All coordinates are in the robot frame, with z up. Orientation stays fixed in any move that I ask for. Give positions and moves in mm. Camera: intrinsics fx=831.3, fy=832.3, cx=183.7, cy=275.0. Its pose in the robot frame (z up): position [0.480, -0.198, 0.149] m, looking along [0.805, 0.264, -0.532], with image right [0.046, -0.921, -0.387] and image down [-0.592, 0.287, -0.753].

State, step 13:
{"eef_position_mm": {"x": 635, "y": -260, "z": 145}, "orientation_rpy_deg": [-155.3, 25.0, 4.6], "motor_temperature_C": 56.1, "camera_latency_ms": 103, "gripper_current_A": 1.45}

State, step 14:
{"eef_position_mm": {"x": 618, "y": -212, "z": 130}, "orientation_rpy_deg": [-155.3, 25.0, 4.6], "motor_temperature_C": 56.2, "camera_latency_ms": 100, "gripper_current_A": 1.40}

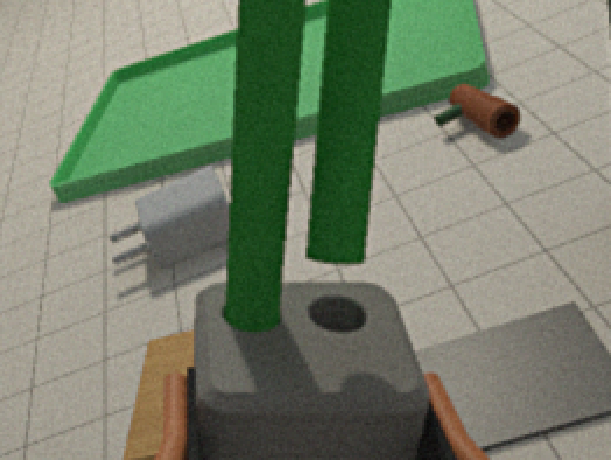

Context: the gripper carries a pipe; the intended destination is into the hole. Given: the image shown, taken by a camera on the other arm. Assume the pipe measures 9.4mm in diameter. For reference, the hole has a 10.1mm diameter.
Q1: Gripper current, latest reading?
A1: 1.40 A
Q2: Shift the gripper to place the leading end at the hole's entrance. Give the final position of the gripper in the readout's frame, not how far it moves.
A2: {"x": 621, "y": -209, "z": 117}
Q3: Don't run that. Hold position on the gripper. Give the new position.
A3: {"x": 618, "y": -212, "z": 130}
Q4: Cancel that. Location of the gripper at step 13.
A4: {"x": 635, "y": -260, "z": 145}
